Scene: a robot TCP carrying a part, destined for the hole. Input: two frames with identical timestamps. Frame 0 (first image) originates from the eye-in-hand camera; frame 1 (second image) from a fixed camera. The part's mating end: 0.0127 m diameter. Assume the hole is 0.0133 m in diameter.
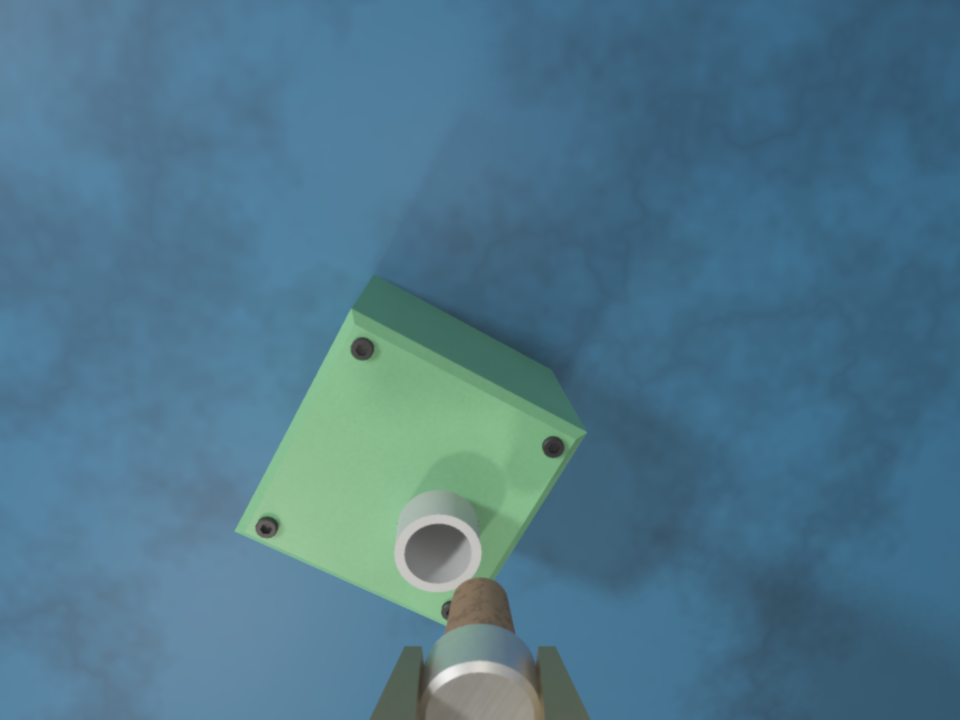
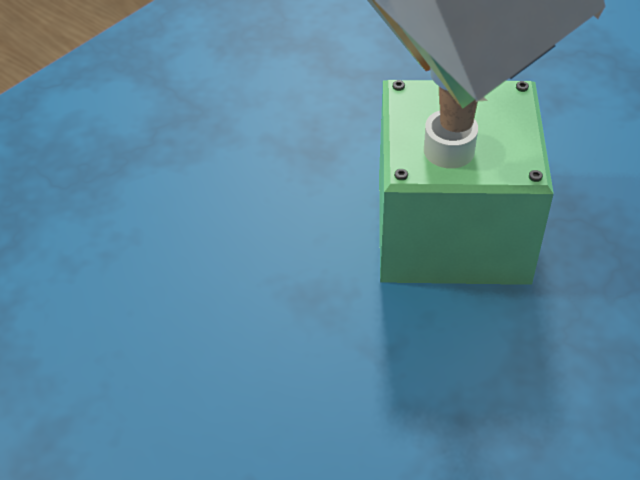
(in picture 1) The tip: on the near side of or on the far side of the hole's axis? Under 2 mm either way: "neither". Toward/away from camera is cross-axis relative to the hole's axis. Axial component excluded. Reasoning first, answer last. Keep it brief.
Picture 1: tip at (480, 602), hole at (438, 554)
Picture 2: tip at (456, 121), hole at (451, 126)
Let g be the gap along the axis, d the offset away from picture 1's camera, and s the offset to the right in picture 1
s ≈ 7.5 mm
In picture 1 it looks 8.6 mm out along the axis: 0.51 g + 0.86 d - 0.04 s = 8.6
In picture 2 it looks 1.8 mm out along the axis: 0.73 g - 0.43 d - 0.53 s = 1.8
Solving: g = 10.4 mm, d = 4.2 mm
Answer: far side

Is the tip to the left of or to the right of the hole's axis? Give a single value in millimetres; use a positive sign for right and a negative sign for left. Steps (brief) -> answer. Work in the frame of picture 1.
Tip at (480, 602), hole at (438, 554)
Gap along the axis ≈ 10.4 mm
Pushed straight in, it lands at (477, 570)
Its miss has a component of 38.1 px right
Scale that way ≈ 5.07 px/mm
Offset = 38.1 / 5.07 = 7.5 mm
Answer: 7.5

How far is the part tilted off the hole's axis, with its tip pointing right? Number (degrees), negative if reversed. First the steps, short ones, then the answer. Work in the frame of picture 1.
Tip at (480, 602)
20 mm back along its center line: (480, 679)
If it were straight, that would be at (487, 678)
The difference has a component of 7.2 px left
At about 6.42 px/mm, that's 7.2 / 6.42 = 1.1 mm
Its tail end leans asin(1.1 / 20) = 3° that way, so its tip points right
Answer: 3

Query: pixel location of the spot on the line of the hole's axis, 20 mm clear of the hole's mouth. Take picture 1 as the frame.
(437, 617)

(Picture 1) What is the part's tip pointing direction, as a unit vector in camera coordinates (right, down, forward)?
[0.00, -0.26, 0.96]

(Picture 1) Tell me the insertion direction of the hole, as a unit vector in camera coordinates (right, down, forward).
[-0.06, -0.26, 0.96]

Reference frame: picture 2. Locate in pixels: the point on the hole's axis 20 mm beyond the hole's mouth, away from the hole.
(457, 79)

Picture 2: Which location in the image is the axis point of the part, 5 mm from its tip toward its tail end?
(457, 108)

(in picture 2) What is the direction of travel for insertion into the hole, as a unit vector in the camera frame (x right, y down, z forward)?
[0.02, 0.65, 0.76]

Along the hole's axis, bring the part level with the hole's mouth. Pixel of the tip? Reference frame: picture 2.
(454, 145)
